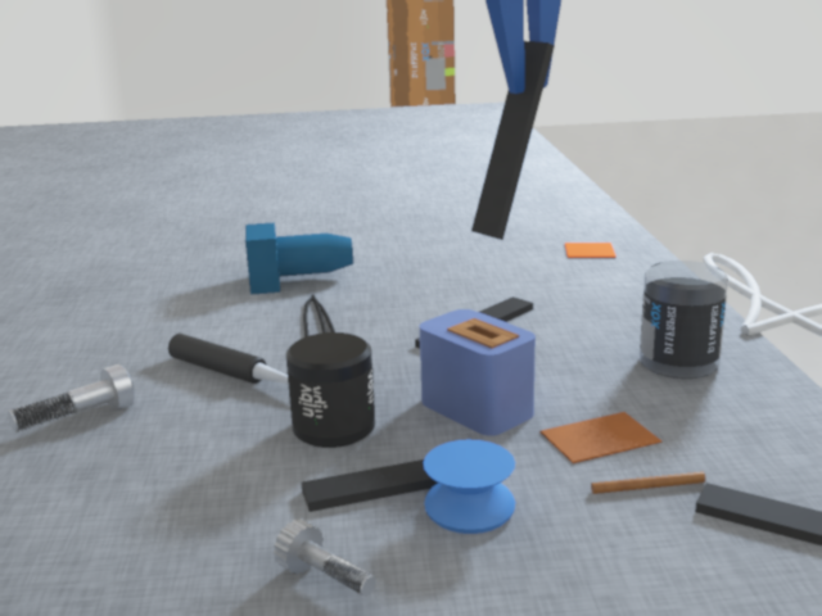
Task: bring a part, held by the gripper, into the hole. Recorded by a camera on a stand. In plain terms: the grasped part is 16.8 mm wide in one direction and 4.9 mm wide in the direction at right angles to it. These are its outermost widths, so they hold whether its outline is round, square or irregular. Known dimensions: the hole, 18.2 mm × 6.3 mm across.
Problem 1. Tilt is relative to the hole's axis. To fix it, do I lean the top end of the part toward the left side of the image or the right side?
Left side
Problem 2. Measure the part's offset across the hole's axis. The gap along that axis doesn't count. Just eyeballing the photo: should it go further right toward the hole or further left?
It should go further left.
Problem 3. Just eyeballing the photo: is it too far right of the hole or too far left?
It's too far right.
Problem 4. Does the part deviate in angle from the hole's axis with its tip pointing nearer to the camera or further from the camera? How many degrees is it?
16 degrees nearer
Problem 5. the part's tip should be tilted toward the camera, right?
no
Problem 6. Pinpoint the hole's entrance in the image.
(482, 331)
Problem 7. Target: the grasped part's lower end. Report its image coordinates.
(486, 235)
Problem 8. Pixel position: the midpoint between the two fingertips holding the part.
(528, 90)
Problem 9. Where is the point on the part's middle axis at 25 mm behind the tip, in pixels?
(500, 183)
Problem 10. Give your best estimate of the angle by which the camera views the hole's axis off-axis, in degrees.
67
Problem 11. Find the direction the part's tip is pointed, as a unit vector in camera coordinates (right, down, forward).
[-0.25, 0.96, 0.12]
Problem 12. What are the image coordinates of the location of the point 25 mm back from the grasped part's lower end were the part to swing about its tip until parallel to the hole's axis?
(486, 183)
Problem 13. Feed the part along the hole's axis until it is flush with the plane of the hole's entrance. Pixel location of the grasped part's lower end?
(487, 329)
